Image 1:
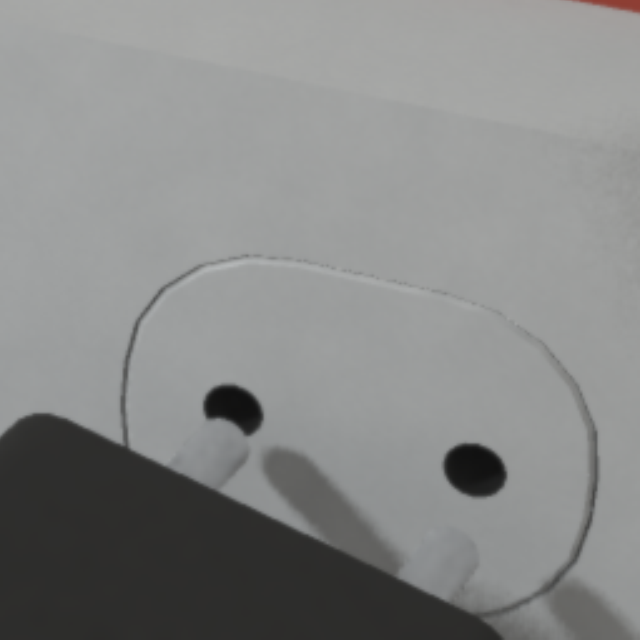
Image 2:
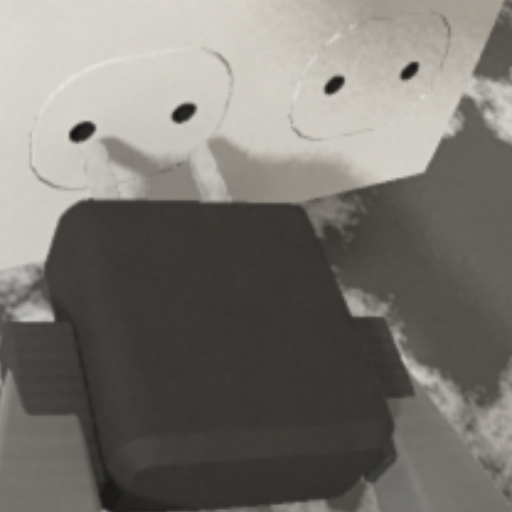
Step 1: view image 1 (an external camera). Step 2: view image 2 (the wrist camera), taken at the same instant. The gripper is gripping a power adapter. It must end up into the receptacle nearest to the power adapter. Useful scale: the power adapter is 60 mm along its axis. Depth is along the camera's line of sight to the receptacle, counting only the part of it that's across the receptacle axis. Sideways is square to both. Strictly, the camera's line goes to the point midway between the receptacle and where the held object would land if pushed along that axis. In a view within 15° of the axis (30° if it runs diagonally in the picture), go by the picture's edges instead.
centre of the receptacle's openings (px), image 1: [352, 440]
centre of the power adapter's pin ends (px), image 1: [337, 494]
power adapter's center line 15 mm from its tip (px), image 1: [263, 584]
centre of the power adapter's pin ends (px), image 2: [145, 151]
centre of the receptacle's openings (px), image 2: [134, 122]
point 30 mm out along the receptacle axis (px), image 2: [212, 263]
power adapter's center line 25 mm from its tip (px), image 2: [187, 269]
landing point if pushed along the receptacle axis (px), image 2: [133, 129]
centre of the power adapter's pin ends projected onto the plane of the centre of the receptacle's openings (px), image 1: [351, 458]

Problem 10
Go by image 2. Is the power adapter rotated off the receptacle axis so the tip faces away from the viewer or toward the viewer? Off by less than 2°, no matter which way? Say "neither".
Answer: away

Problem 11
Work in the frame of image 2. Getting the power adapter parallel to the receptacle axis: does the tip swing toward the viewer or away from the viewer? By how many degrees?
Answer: toward, 7.7°

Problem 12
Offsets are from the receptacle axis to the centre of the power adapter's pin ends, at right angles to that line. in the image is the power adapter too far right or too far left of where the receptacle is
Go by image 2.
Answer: too far left

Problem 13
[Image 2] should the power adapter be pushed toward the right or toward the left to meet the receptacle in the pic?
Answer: toward the right

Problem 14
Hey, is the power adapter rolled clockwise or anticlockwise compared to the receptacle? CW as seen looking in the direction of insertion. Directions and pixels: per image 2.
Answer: clockwise

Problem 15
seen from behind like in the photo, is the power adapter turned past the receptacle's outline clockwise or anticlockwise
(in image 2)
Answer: clockwise

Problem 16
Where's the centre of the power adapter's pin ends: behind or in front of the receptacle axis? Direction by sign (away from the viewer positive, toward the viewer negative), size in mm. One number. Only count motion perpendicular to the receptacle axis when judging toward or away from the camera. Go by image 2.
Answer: 1.5

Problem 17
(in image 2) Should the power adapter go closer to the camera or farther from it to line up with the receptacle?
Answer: Closer

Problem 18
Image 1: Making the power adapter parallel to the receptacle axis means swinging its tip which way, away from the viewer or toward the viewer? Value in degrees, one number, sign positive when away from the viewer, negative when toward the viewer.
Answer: -1.3

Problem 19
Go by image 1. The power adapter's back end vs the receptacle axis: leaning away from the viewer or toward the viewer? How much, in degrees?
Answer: toward, 1.3°
